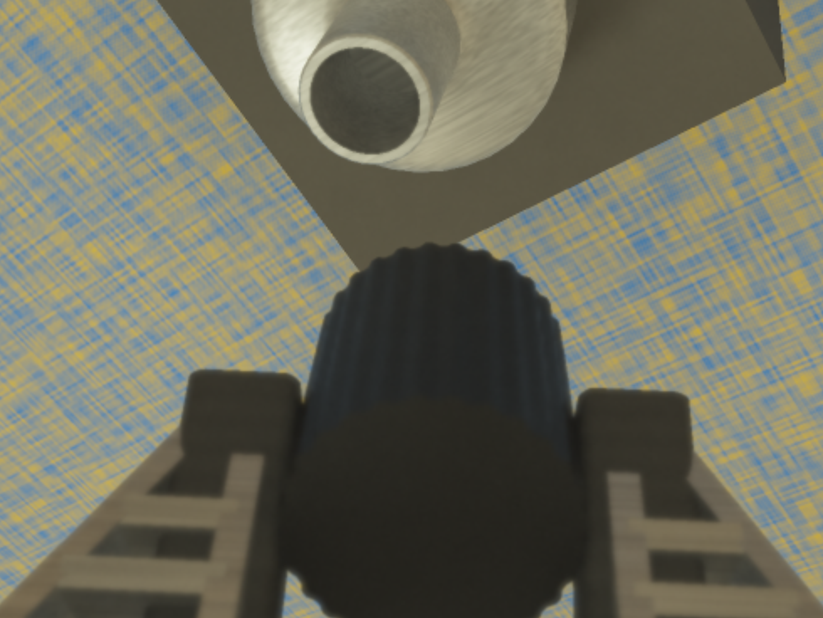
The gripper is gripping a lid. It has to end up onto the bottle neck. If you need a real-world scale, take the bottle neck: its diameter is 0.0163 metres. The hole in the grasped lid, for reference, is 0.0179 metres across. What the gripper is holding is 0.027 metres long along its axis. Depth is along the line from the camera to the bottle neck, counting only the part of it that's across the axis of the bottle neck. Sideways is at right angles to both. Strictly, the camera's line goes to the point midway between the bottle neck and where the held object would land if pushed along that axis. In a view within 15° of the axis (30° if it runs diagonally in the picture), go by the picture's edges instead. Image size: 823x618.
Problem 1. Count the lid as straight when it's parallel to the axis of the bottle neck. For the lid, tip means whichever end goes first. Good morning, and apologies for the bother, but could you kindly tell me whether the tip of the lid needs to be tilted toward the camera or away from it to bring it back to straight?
Toward

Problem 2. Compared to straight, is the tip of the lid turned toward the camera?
No

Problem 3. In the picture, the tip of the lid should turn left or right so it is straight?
right

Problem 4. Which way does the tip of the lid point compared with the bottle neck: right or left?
Left

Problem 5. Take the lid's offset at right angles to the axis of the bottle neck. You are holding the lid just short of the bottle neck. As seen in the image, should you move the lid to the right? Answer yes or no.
No
